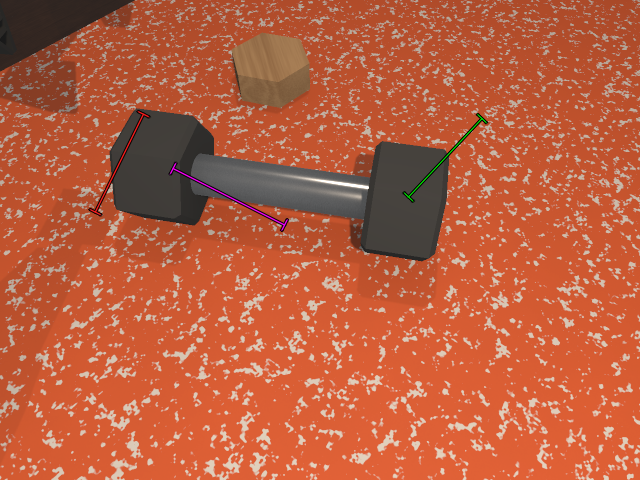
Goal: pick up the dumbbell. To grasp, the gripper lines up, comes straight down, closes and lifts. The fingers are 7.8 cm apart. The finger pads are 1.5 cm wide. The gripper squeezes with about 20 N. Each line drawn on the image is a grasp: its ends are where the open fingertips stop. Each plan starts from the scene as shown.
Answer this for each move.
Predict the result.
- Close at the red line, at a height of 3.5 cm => It slips out as the fingers close.
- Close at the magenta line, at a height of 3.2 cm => A finger hits the dumbbell on the way in.
